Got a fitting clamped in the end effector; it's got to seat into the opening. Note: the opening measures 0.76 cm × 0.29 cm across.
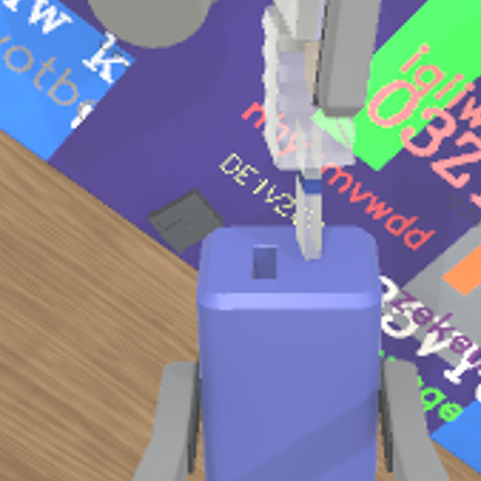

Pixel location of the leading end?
(307, 247)

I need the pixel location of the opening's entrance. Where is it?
(264, 261)

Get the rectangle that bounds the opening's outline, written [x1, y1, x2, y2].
[252, 245, 276, 278]

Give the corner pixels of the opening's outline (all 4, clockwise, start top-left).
(253, 246), (276, 245), (276, 278), (252, 278)

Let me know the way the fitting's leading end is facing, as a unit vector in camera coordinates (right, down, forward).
[0.00, 0.91, 0.42]

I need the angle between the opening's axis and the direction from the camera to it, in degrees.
58.1

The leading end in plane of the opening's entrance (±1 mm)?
yes

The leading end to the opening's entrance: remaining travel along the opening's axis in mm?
0.3 mm

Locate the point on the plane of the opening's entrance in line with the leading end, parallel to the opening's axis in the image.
(307, 249)

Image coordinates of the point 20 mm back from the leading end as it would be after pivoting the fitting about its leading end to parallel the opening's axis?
(308, 103)

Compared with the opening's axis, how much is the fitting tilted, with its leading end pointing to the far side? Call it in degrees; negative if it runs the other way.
-2.7

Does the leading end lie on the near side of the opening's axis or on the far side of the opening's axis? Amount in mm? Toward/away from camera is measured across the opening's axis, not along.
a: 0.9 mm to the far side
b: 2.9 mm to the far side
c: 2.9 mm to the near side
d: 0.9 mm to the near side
b

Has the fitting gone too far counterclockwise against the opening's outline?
Yes
